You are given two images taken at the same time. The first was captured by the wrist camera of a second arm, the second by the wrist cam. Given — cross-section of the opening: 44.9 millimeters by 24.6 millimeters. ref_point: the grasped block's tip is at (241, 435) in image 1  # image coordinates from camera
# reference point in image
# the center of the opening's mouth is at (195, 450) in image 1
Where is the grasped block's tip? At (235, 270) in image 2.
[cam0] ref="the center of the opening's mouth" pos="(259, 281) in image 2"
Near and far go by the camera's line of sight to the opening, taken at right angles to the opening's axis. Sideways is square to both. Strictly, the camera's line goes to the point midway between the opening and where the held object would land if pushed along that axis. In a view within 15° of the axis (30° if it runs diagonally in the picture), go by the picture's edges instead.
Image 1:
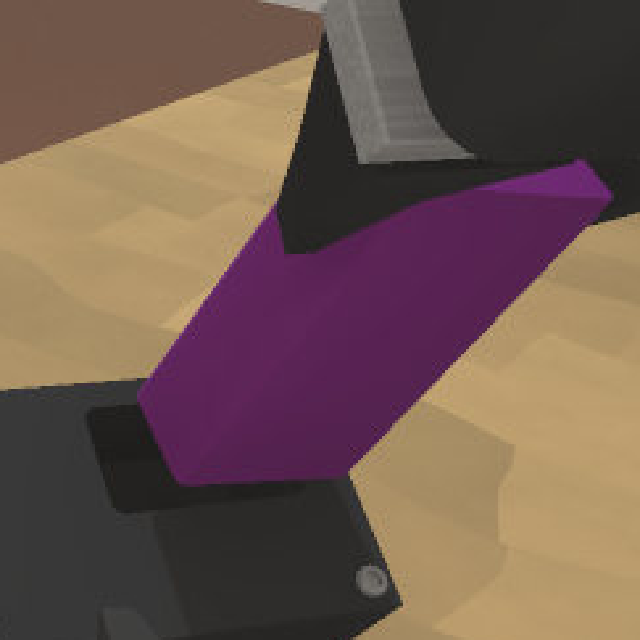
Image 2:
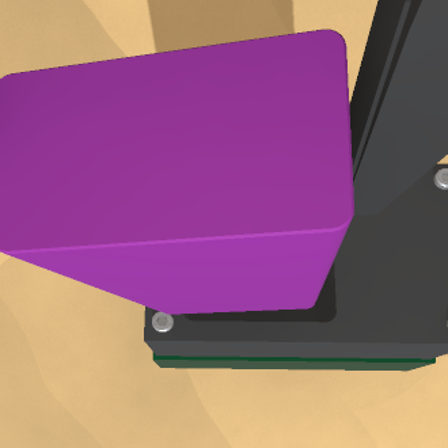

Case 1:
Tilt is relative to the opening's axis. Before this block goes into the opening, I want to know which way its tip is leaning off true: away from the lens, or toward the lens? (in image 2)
Away from the lens

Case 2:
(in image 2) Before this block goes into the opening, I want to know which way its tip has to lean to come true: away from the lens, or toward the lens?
Toward the lens

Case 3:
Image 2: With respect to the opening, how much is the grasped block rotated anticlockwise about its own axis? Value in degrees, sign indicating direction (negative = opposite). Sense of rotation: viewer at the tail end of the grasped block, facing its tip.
1

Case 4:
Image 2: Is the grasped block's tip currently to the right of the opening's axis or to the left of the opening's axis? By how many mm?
7.3 mm left

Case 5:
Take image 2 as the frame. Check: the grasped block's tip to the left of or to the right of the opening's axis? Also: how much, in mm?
7.3 mm left

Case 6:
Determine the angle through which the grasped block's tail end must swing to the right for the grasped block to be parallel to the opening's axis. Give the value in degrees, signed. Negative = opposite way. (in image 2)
7

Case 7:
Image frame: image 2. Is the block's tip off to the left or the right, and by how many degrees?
The right, 7°
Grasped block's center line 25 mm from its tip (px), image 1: (306, 358)
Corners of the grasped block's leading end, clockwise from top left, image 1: (132, 391), (299, 389), (349, 478), (176, 486)
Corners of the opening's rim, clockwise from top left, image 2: (184, 242), (333, 242), (336, 322), (182, 320)
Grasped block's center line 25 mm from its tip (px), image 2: (223, 250)
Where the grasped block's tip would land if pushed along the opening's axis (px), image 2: (234, 278)
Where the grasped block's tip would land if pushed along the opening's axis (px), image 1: (227, 451)

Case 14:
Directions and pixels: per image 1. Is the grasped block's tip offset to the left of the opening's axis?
No

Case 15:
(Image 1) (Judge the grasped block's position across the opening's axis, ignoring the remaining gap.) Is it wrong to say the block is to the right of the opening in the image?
No
